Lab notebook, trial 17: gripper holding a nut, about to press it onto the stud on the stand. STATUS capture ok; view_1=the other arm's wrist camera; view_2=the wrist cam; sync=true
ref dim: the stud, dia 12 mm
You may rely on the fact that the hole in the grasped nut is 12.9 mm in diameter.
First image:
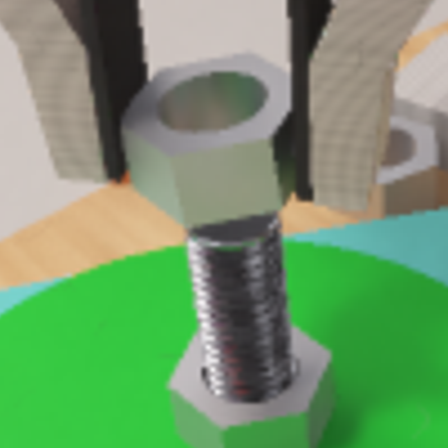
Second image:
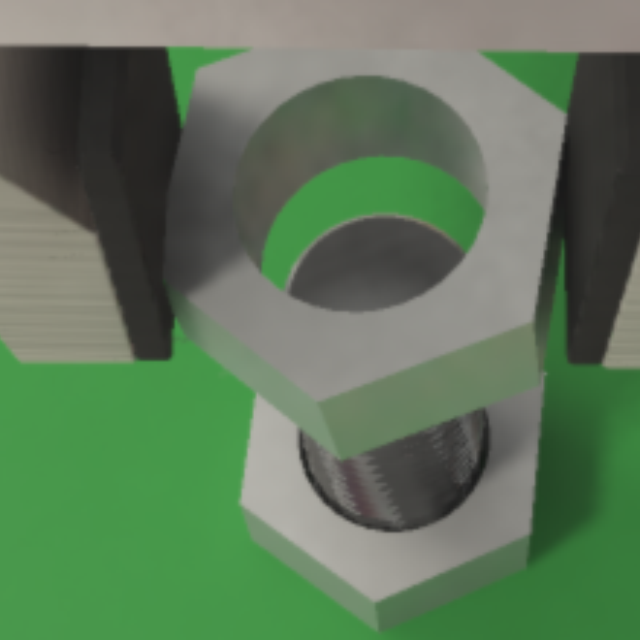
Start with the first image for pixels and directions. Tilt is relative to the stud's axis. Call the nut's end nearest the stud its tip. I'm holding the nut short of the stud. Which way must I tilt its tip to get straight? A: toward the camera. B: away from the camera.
B

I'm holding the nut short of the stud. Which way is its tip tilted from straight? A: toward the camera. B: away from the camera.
A

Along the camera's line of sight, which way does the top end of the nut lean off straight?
Away from the camera

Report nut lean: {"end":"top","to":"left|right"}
{"end":"top","to":"left"}

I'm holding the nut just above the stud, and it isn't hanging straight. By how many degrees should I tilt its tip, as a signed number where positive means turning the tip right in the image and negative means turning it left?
-3.5°
